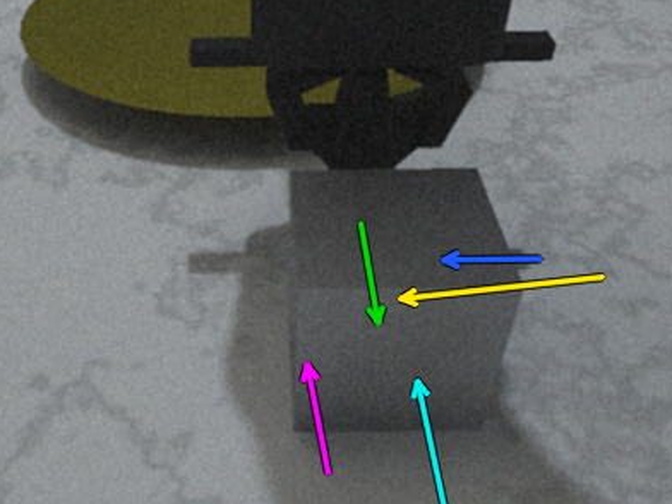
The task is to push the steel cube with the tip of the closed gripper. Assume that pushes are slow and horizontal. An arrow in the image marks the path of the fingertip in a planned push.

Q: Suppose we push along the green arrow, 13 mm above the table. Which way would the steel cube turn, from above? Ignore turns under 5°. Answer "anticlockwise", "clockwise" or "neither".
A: neither

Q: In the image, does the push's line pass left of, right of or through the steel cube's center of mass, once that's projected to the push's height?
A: Through it

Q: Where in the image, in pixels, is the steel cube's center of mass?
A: (385, 299)

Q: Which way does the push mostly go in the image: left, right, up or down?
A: down
